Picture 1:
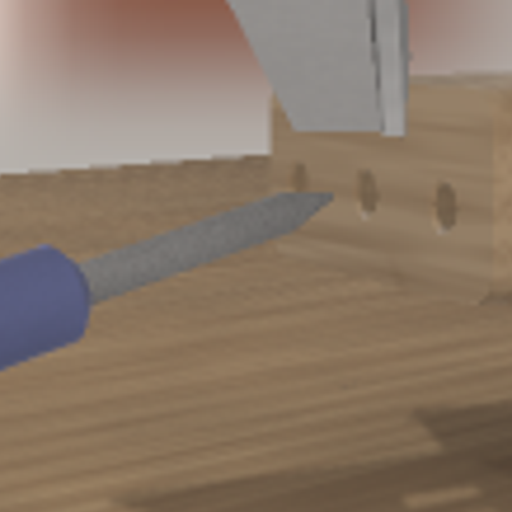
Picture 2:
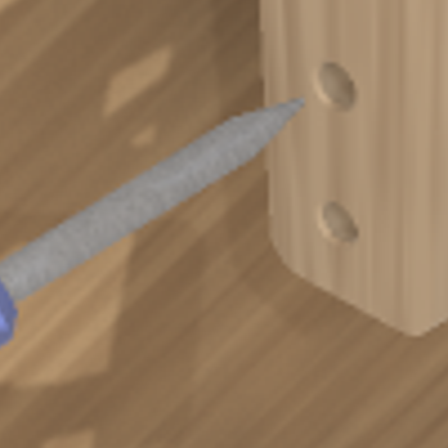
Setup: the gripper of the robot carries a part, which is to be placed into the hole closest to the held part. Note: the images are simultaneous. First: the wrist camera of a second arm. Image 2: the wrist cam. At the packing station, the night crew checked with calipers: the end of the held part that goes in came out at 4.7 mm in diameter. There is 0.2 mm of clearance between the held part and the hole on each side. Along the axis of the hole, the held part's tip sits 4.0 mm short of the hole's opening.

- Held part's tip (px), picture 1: (332, 195)
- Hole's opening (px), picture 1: (365, 193)
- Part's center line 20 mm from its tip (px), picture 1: (195, 244)
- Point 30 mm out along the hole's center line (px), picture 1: (124, 207)
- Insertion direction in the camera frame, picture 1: [0.85, -0.05, 0.53]
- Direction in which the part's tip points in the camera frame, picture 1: [0.70, -0.27, 0.66]
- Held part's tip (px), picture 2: (303, 100)
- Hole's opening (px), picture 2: (333, 86)
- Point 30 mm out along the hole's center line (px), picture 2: (106, 225)
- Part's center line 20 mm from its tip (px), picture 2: (133, 204)
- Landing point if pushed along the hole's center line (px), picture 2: (333, 81)
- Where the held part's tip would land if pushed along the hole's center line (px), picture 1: (362, 194)

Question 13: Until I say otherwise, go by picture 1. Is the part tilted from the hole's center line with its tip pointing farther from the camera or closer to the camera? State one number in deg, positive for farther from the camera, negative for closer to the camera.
11

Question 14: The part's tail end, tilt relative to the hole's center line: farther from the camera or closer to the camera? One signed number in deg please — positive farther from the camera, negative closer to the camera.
-11

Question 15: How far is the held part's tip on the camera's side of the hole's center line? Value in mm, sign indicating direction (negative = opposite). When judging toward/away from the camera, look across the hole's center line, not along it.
-0.6

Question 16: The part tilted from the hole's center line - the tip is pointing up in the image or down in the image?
Up

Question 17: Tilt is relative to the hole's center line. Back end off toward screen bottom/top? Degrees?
Toward screen bottom, 13°
